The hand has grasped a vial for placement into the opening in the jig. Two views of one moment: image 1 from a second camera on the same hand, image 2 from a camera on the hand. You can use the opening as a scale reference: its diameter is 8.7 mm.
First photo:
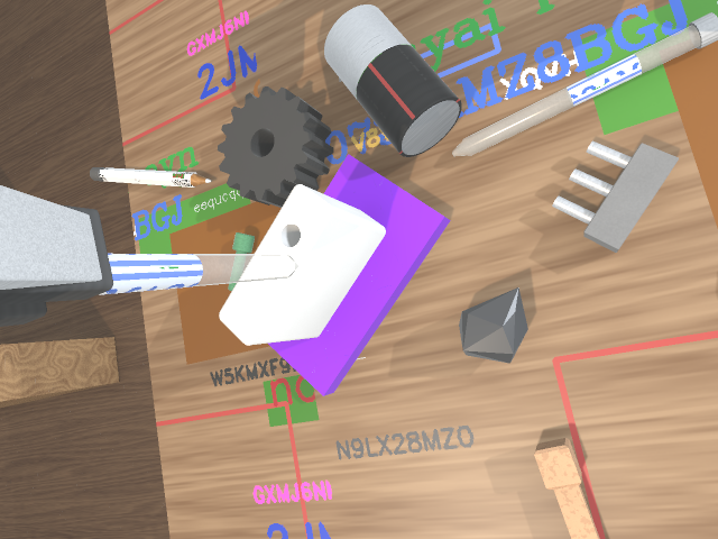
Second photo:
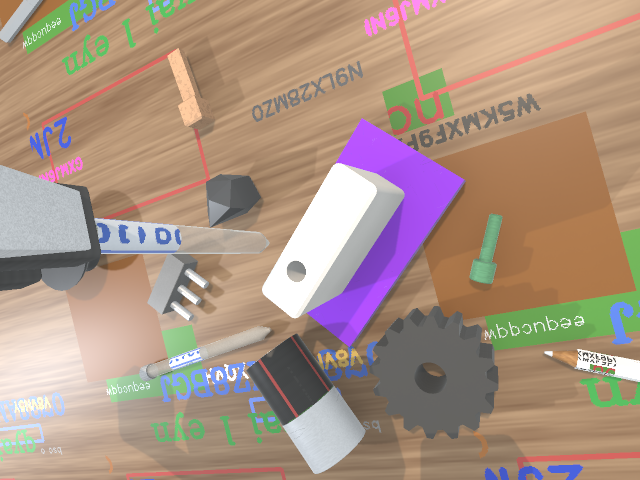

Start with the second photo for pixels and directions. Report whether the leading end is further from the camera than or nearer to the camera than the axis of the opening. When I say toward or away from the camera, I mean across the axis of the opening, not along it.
further

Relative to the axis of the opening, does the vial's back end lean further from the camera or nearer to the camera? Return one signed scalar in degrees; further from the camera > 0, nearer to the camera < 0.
+0.7

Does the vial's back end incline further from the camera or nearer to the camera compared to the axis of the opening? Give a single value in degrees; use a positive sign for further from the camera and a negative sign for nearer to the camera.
+0.7
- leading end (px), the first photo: (295, 265)
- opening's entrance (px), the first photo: (290, 235)
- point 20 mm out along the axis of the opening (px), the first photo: (257, 227)
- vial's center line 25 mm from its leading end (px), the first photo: (252, 267)
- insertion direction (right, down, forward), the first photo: [0.42, 0.07, 0.90]
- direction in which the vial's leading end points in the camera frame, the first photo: [0.39, -0.03, 0.92]
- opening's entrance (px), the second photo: (296, 271)
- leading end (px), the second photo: (267, 243)
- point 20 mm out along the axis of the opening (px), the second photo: (271, 279)
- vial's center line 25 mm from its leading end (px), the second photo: (226, 241)
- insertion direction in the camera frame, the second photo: [0.38, -0.07, 0.92]
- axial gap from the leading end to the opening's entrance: 8.2 mm
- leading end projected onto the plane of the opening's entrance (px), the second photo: (277, 241)
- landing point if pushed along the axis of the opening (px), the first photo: (308, 267)

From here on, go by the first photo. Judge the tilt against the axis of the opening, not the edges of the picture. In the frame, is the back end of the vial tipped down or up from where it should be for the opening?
down

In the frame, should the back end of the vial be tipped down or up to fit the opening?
up

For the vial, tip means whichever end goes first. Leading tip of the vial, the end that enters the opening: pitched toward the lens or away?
Away

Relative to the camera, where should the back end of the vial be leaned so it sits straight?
Away from the camera

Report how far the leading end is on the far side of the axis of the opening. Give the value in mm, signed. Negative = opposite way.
-9.9

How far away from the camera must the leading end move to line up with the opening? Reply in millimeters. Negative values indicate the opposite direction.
+9.9
